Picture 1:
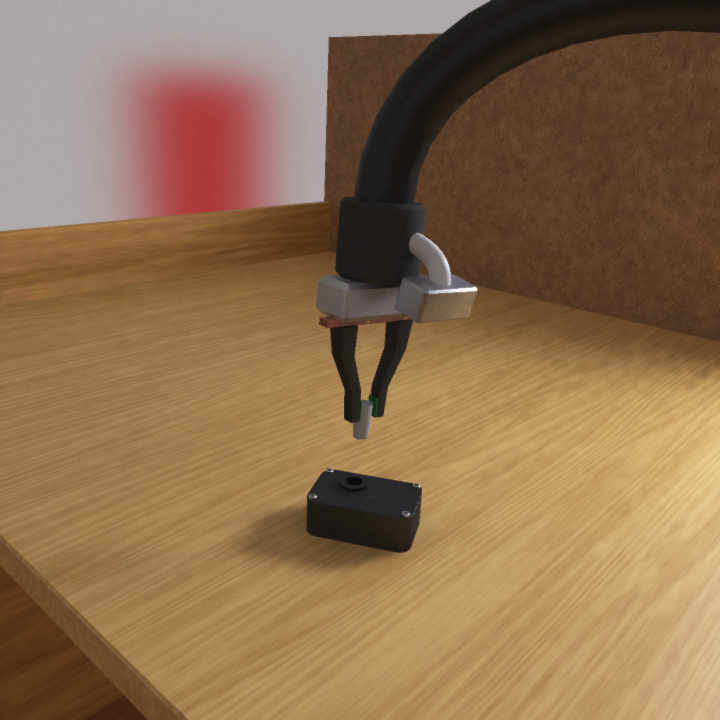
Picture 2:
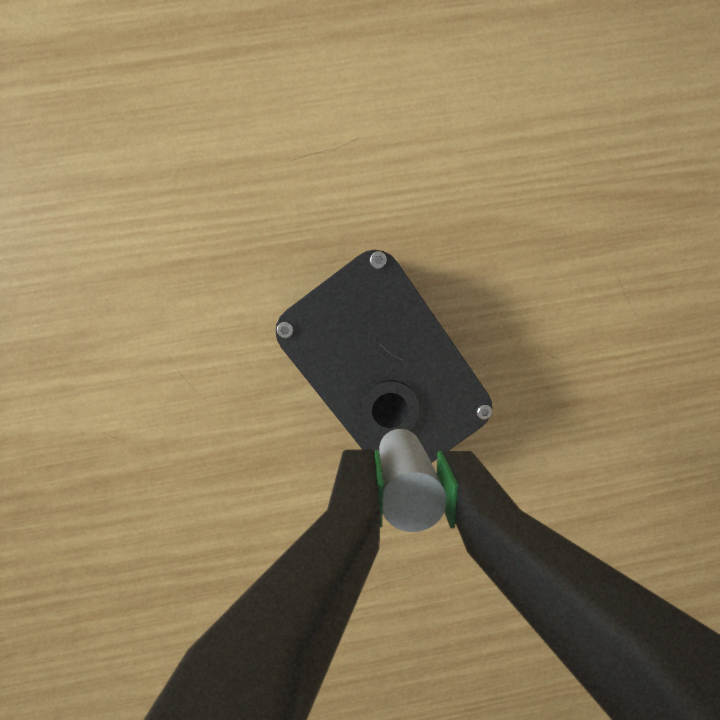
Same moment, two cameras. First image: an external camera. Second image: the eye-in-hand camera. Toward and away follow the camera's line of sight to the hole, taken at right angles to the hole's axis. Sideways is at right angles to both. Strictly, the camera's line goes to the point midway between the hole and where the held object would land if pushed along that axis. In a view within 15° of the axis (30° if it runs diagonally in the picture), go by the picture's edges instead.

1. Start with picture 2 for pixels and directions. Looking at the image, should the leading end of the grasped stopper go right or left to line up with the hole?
right
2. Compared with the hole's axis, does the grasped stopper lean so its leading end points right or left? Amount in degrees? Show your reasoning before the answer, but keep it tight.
Leading end at (399, 448)
20 mm back along its center line: (409, 484)
If it were straight, that would be at (414, 483)
The difference has a component of 6.0 px left
At about 4.31 px/mm, that's 6.0 / 4.31 = 1.4 mm
Its back end leans asin(1.4 / 20) = 4° that way, so its leading end points right
Answer: 4° right
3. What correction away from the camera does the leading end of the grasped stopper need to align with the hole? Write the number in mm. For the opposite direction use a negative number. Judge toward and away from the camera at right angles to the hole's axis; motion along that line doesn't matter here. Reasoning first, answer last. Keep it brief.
Picture 2: leading end at (399, 448), hole at (390, 410)
Picture 1: leading end at (360, 436), hole at (353, 481)
Let g be the gap along the axis, d the offset away from picture 2's camera, and s the offset to the right in picture 2
s ≈ -2.2 mm
In picture 2 it looks 10.6 mm out along the axis: 0.34 g + 0.94 d + 0.02 s = 10.6
In picture 1 it looks 33.7 mm out along the axis: 0.87 g + 0.22 d - 0.45 s = 33.7
Solving: g = 38.2 mm, d = -2.5 mm
Answer: 2.5
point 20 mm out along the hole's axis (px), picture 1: (354, 458)
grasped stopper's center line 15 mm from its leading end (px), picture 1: (362, 418)
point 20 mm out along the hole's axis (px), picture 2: (399, 429)
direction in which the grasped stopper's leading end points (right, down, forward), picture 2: [-0.01, -0.21, 0.98]
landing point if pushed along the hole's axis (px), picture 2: (382, 406)
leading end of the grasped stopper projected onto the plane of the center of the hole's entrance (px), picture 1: (358, 480)
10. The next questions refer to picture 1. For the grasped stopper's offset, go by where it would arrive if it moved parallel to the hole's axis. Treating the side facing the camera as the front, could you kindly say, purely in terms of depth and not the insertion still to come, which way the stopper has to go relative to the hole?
Toward the front
